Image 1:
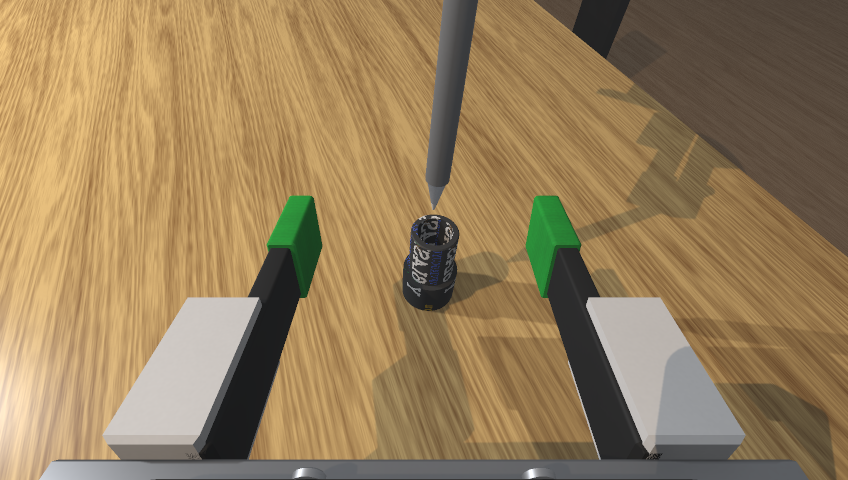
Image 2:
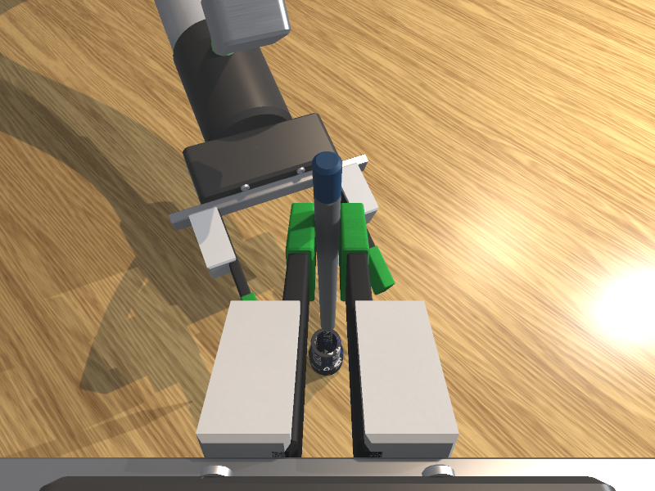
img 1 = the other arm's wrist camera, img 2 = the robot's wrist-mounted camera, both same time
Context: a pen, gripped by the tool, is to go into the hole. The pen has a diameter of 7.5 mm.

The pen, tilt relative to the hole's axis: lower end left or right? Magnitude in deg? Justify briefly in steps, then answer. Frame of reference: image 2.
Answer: Lower end at (327, 332)
50 mm back along its center line: (327, 298)
If it were straight, that would be at (328, 297)
The difference has a component of 0.3 px left
At about 2.28 px/mm, that's 0.3 / 2.28 = 0.1 mm
Its rear end leans asin(0.1 / 50) = 0° that way
Answer: 0°
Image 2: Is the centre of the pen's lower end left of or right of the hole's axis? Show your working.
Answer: Lower end at (327, 332), hole at (326, 342)
Gap along the axis ≈ 12.7 mm
Pushed straight in, it lands at (327, 339)
Its miss has a component of 1.9 px right
Scale that way ≈ 1.75 px/mm
Offset = 1.9 / 1.75 = 1.1 mm
Answer: right
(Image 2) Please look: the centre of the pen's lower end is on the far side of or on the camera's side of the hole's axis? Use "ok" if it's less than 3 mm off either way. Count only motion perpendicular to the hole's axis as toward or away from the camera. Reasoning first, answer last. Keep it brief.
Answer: Image 2: lower end at (327, 332), hole at (326, 342)
Image 1: lower end at (433, 209), hole at (435, 231)
Let g be the gap along the axis, d the offset away from image 2's camera, and s the offset to the right in image 2
s ≈ 1.1 mm
In image 2 it looks 5.4 mm out along the axis: 0.28 g + 0.96 d - 0.01 s = 5.4
In image 1 it looks 7.2 mm out along the axis: 0.66 g - 0.72 d + 0.23 s = 7.2
Solving: g = 12.6 mm, d = 1.9 mm
Answer: ok
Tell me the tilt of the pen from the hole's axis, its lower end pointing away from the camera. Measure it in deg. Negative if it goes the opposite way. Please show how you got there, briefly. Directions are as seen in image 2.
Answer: If it were straight, the pen would be seen about 18° from end-on
It's seen about 17° from end-on
Its rear end leans 18 - 17 = 1° towards the camera, so its lower end points away from the camera
Answer: 1
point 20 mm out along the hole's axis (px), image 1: (440, 190)
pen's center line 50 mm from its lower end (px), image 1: (452, 66)
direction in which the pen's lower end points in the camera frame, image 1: [-0.08, 0.65, 0.76]
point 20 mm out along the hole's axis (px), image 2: (325, 331)
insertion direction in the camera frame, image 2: [0.00, 0.49, 0.87]
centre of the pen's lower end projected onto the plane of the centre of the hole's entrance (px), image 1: (430, 234)
